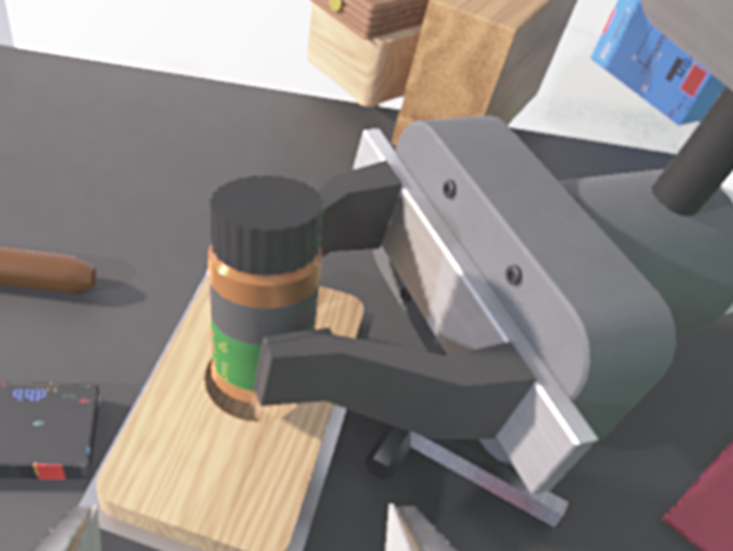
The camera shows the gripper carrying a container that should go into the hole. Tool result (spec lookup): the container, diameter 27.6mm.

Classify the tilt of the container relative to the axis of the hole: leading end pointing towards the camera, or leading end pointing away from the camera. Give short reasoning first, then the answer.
If it were straight, the container would be seen about 37° from end-on
It's seen about 48° from end-on
Its tail end leans 48 - 37 = 11° away from the camera, so its leading end points towards the camera
Answer: Towards

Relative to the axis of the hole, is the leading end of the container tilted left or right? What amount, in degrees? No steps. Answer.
Right, 5°

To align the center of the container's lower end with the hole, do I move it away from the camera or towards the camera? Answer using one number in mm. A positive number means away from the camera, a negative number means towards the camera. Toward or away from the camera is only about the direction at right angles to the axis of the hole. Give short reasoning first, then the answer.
Leading end at (261,374), hole at (254,379)
Gap along the axis ≈ 6.5 mm
Pushed straight in, it lands at (259,388)
Its miss has a component of 7.9 px towards the camera
Scale that way ≈ 2.78 px/mm
Offset = 7.9 / 2.78 = 2.8 mm
Answer: 2.8

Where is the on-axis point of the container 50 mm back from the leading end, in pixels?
(266,216)

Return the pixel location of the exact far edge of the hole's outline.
(259,340)

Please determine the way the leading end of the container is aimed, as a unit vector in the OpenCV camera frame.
[0.00, 0.76, 0.65]

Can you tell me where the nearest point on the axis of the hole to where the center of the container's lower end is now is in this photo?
(256,365)

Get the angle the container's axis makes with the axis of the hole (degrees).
11°
